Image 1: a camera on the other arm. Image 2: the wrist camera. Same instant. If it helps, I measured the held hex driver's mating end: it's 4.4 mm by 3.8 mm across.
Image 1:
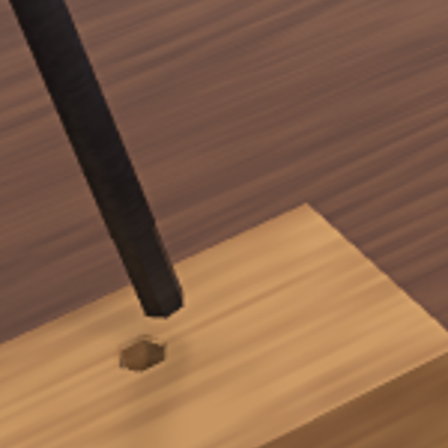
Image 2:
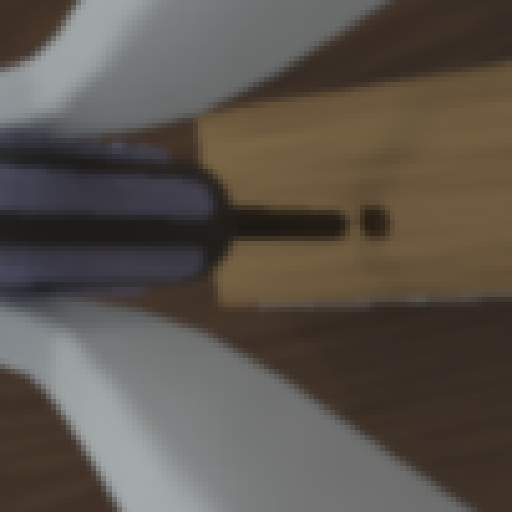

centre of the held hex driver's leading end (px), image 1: (165, 305)
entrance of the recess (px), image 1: (140, 353)
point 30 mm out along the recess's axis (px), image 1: (76, 90)
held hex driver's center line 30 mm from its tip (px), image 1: (60, 56)
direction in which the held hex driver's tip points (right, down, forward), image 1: [0.28, 0.79, 0.54]
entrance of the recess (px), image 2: (373, 222)
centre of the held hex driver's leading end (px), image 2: (334, 225)
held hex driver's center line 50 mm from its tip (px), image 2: (169, 220)
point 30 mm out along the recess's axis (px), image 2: (254, 220)
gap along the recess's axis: 3.9 mm
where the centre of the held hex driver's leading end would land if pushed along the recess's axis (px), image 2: (348, 225)
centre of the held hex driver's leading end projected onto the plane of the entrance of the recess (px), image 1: (172, 337)
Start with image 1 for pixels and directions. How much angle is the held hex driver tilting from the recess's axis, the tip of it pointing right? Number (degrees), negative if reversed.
8
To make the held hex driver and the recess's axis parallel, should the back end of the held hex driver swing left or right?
right
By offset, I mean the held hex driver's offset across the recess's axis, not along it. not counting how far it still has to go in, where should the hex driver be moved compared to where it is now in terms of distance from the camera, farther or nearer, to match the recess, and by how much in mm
nearer, 1.2 mm
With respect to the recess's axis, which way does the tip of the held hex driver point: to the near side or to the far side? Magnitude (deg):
far side, 2 deg
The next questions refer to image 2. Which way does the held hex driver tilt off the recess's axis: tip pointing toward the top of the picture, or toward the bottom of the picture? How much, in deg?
0 deg
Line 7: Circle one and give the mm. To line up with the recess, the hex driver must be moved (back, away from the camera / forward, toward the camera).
Forward, toward the camera, 3.5 mm
